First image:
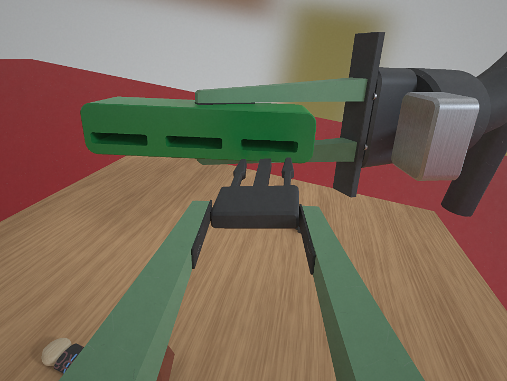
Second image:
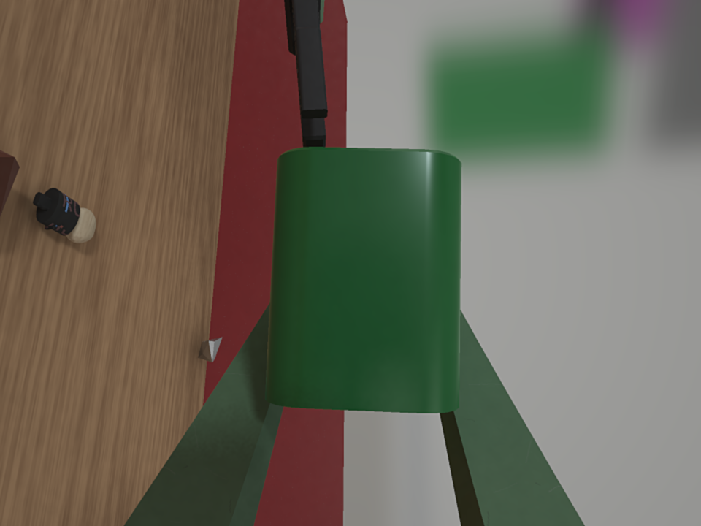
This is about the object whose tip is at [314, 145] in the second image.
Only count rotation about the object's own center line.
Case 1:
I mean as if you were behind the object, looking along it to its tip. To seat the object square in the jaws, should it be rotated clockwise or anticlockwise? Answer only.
Clockwise

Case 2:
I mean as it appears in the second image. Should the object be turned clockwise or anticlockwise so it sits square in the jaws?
Anticlockwise

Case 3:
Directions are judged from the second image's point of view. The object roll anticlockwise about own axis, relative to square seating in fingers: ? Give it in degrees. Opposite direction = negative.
-7
